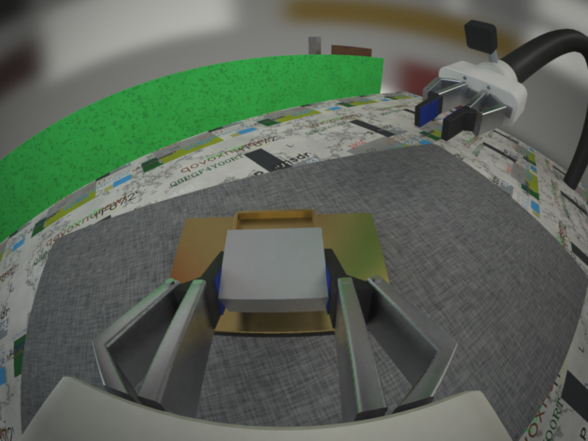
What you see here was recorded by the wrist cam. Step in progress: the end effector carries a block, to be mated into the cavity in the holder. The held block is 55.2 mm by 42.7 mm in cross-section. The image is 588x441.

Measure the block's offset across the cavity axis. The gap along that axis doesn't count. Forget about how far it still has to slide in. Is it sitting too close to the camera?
Yes

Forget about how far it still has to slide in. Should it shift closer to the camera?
No
